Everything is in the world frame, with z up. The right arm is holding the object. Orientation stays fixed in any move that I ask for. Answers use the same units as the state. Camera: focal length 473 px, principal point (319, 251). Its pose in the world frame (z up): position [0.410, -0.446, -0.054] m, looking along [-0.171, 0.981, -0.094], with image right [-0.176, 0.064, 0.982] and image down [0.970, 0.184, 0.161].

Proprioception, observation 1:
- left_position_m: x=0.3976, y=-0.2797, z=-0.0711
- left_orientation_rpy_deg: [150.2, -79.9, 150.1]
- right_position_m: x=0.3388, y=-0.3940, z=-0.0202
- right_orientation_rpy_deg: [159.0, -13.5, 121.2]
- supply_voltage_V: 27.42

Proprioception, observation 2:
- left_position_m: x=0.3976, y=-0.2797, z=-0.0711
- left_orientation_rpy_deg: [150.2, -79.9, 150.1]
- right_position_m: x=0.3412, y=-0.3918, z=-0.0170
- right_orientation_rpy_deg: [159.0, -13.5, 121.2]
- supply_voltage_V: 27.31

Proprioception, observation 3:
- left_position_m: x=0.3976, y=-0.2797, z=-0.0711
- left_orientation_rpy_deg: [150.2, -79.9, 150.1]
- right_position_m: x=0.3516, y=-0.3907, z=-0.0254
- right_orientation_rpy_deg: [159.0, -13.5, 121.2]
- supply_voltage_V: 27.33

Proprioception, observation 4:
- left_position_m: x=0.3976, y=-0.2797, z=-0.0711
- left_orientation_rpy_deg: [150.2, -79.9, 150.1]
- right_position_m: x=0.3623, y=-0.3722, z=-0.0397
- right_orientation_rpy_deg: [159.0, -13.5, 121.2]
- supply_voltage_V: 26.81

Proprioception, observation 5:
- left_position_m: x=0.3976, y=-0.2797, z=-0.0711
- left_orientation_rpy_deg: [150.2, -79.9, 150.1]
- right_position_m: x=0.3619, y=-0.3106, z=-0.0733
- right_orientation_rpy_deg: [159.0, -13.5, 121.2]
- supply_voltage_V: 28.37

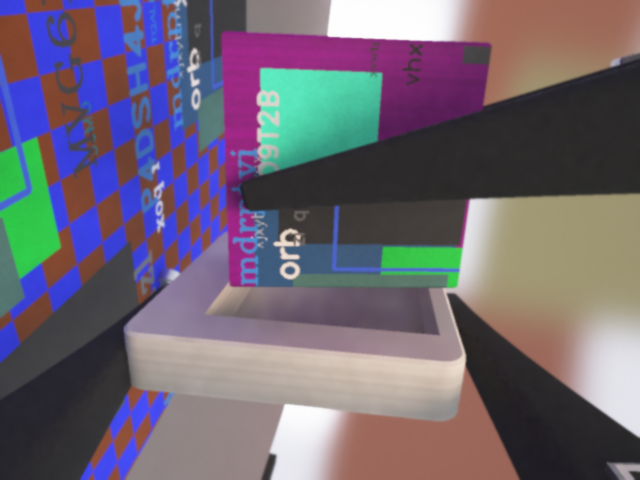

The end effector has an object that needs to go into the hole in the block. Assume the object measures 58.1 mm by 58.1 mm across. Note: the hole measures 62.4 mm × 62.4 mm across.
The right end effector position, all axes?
x=0.3619, y=-0.3106, z=-0.0733
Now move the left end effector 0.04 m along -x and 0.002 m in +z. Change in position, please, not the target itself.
x=-0.0400, y=0.0000, z=0.0020
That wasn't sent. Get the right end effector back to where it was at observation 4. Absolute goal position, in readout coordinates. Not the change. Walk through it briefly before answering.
Now at x=0.3619, y=-0.3106, z=-0.0733
Move by x=0.0004, y=-0.0616, z=0.0336
x: 0.3619 + 0.0004 = 0.3623
y: -0.3106 - 0.0616 = -0.3722
z: -0.0733 + 0.0336 = -0.0397
Answer: x=0.3623, y=-0.3722, z=-0.0397
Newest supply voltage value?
28.37 V
